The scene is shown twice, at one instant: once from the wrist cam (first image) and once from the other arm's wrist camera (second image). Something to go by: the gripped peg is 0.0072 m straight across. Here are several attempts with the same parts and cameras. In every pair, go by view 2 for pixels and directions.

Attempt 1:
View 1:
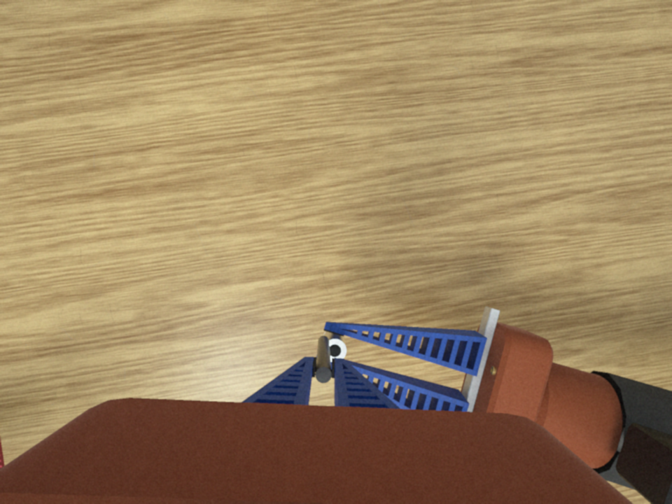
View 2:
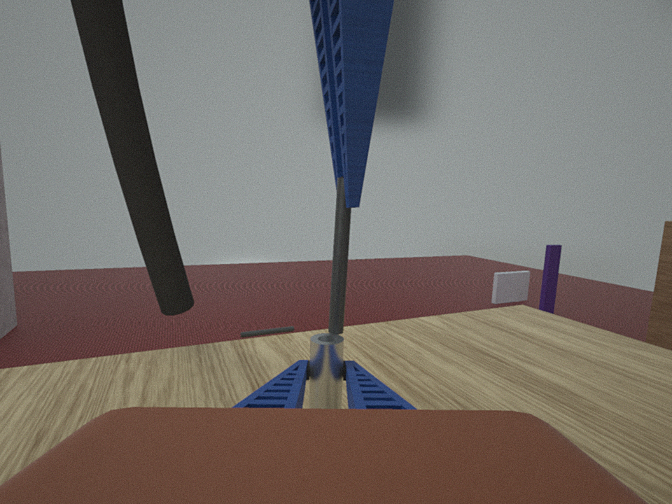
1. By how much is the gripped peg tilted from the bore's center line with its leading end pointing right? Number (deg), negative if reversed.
-2
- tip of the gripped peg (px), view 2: (335, 331)
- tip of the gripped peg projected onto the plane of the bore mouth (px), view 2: (335, 332)

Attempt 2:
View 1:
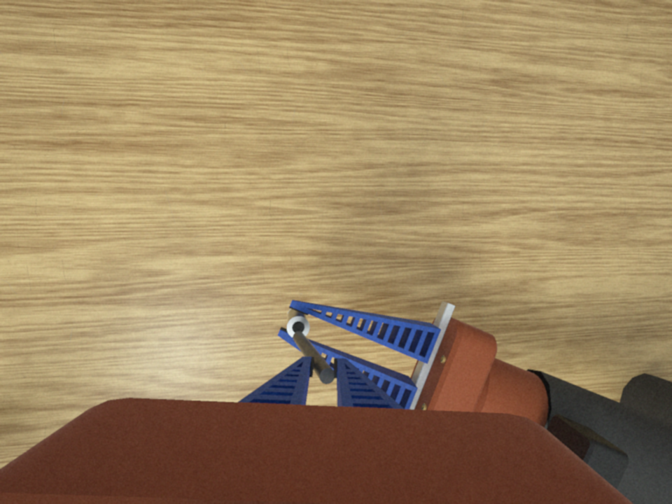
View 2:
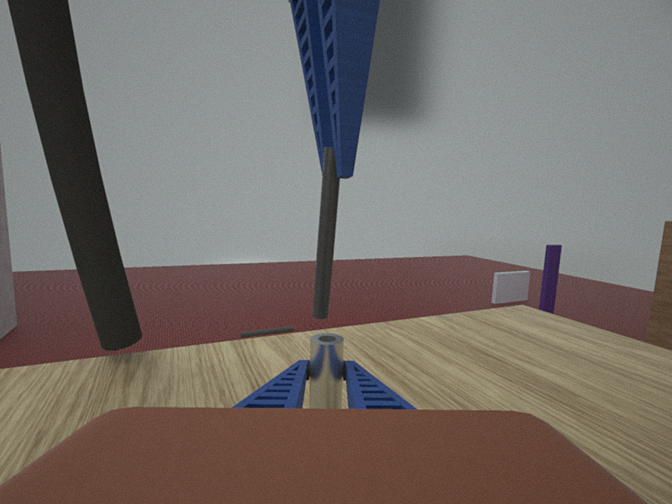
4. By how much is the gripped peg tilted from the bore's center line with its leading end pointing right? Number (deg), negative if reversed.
-3
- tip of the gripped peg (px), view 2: (320, 315)
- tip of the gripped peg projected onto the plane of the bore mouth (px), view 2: (319, 339)
